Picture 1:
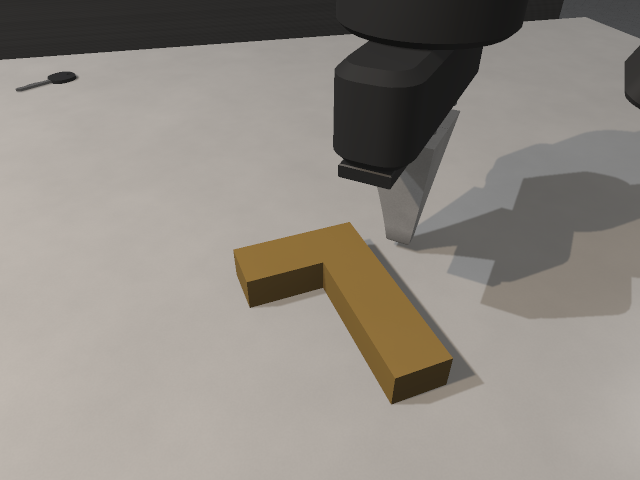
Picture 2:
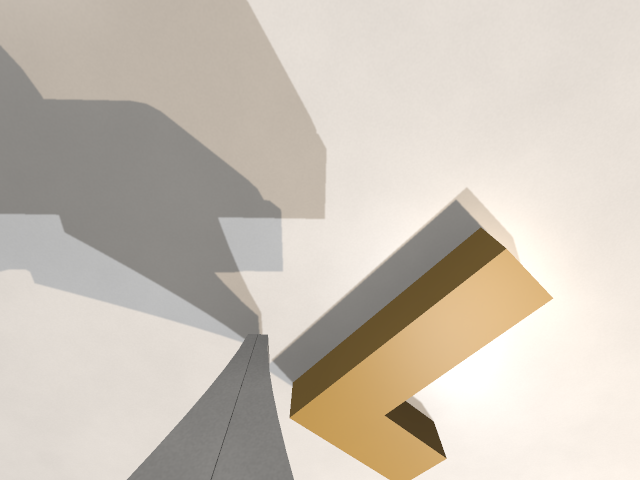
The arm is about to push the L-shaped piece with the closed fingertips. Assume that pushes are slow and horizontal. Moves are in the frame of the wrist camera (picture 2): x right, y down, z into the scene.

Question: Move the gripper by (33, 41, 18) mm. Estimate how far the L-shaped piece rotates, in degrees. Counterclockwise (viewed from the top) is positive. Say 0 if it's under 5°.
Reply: 30
